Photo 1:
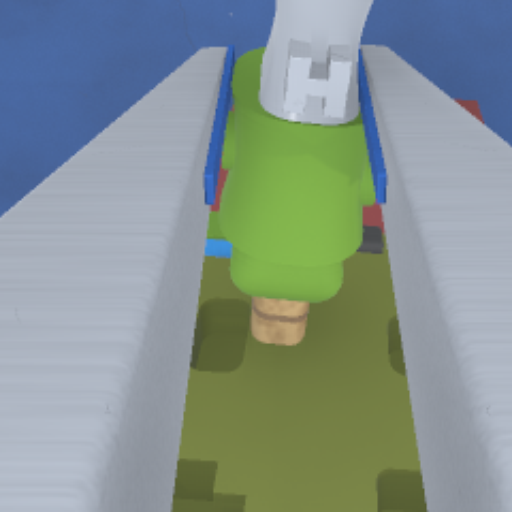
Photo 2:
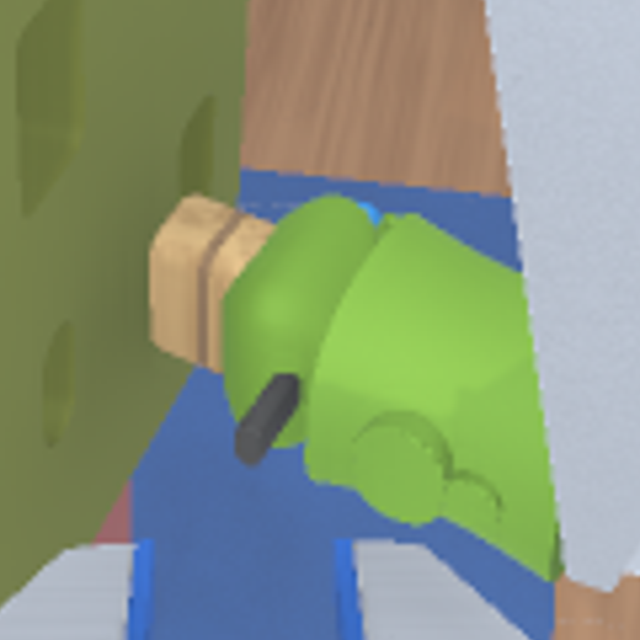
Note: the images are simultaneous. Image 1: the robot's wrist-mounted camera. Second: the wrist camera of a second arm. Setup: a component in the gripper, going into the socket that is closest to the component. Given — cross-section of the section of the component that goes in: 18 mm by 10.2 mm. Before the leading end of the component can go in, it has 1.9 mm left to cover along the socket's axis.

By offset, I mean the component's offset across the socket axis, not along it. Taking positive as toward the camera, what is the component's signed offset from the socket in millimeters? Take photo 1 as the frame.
-3.1 mm
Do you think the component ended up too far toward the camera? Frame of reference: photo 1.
No
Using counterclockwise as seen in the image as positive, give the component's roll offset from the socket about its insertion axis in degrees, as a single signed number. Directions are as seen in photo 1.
4
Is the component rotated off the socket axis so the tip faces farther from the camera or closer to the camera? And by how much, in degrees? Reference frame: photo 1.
Farther, 1°
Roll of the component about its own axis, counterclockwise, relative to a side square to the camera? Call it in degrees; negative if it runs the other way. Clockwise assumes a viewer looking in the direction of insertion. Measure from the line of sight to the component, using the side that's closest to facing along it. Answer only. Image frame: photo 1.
+5
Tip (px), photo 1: (277, 309)
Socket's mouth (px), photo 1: (220, 333)
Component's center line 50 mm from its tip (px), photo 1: (308, 79)
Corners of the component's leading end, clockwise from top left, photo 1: (254, 276), (301, 281), (303, 346), (250, 341)
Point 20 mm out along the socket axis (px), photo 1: (215, 245)
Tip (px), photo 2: (173, 270)
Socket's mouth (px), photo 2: (195, 173)
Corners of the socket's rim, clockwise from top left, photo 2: (216, 80), (210, 209), (175, 265), (179, 135)
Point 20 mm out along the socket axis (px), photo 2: (369, 222)
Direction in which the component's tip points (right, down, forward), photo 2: [-0.87, -0.36, 0.33]
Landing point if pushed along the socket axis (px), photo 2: (157, 265)
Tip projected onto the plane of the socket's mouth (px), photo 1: (277, 317)
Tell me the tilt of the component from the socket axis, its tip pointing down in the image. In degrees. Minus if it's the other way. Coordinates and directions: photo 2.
-5
